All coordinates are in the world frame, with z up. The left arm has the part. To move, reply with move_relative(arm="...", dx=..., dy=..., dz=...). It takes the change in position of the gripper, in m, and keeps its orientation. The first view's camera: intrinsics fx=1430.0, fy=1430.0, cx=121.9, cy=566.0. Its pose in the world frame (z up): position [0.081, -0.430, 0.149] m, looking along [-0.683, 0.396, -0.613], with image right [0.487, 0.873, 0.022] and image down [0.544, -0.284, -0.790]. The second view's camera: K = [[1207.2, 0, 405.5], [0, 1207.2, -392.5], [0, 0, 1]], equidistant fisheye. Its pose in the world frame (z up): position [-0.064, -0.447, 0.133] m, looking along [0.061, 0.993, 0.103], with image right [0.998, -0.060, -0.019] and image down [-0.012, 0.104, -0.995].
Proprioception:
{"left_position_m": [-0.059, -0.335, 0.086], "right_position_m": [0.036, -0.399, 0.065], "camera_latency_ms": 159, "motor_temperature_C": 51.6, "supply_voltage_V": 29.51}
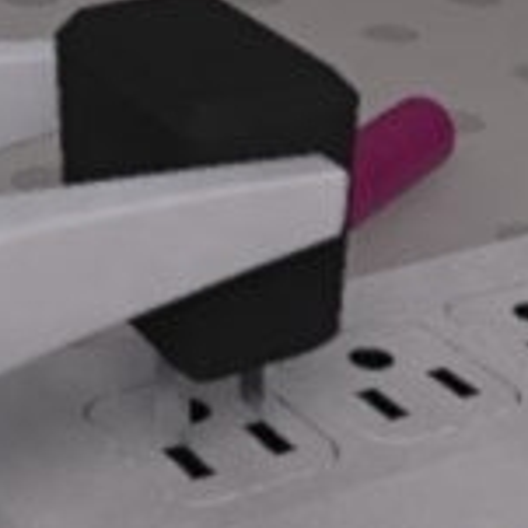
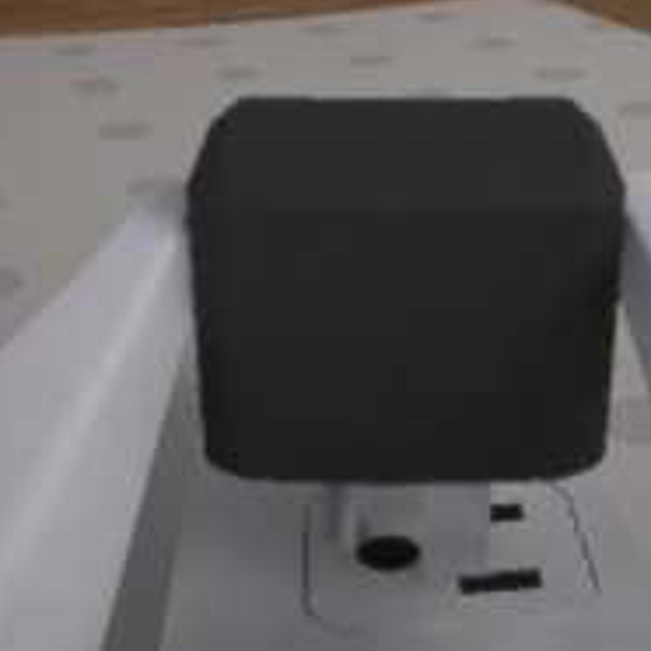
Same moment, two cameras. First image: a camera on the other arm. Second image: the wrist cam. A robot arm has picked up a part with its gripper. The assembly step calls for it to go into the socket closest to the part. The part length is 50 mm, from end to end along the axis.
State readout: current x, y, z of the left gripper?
[-0.059, -0.335, 0.086]

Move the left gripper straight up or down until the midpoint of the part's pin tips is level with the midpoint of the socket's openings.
move_relative(arm="left", dx=0.000, dy=0.000, dz=-0.002)

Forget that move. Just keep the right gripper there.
move_relative(arm="right", dx=0.000, dy=0.000, dz=0.000)
